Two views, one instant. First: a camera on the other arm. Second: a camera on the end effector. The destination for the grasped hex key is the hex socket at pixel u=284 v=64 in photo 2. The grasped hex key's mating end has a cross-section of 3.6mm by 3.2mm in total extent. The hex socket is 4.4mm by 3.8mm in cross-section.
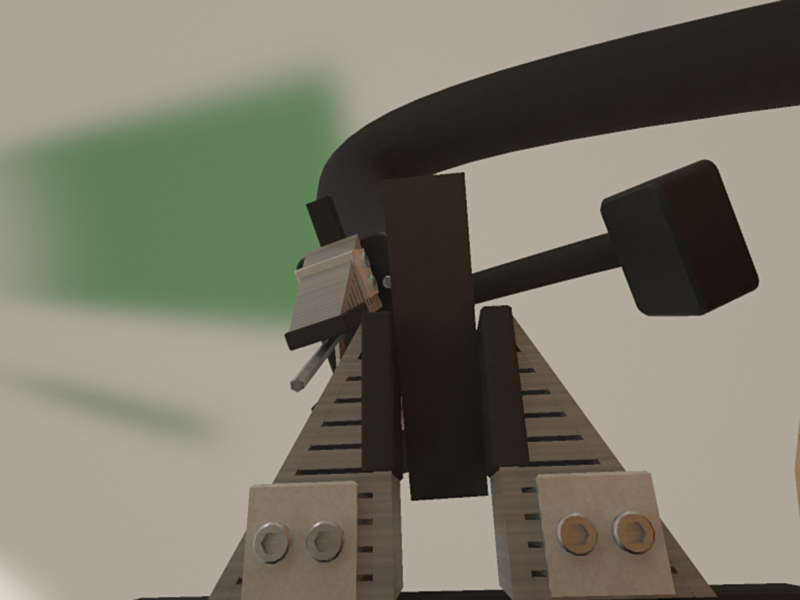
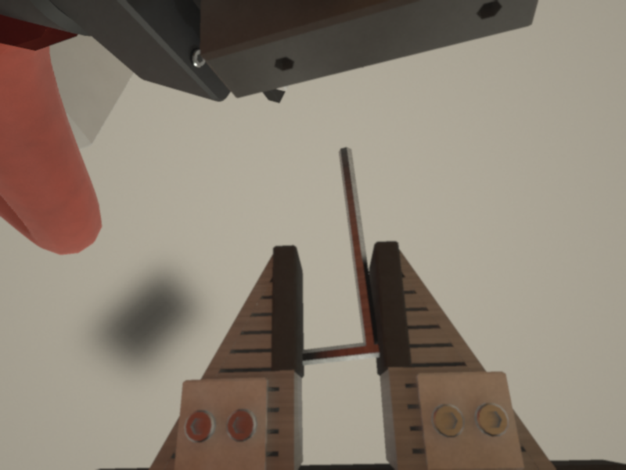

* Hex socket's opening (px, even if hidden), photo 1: (441, 400)
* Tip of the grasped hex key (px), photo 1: (296, 385)
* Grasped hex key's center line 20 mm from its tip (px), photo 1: (316, 361)
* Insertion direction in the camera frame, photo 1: [-0.03, 0.12, -0.99]
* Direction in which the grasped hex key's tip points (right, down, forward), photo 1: [-0.07, 0.17, -0.98]
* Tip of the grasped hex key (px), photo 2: (344, 149)
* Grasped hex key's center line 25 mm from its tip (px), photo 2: (356, 236)
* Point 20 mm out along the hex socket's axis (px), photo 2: (288, 153)
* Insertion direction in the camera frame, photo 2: [-0.06, -0.96, 0.28]
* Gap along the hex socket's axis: 0.004 m
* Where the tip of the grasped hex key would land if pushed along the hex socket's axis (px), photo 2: (343, 135)
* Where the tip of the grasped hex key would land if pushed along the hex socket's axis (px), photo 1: (292, 391)

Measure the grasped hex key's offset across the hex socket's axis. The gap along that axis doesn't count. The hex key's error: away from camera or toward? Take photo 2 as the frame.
Away from the camera.

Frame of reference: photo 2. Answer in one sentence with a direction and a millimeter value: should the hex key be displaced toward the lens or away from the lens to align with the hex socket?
It should be displaced 31 mm toward the lens.

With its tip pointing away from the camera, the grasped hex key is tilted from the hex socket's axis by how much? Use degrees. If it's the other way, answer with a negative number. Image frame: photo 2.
3

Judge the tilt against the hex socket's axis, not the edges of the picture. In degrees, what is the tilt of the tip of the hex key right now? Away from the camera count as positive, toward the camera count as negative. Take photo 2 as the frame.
+3°

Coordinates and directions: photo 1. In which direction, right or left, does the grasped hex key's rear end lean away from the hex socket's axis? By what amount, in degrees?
1° right

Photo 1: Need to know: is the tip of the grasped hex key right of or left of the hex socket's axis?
Left

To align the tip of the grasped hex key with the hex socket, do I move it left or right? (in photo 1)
Right
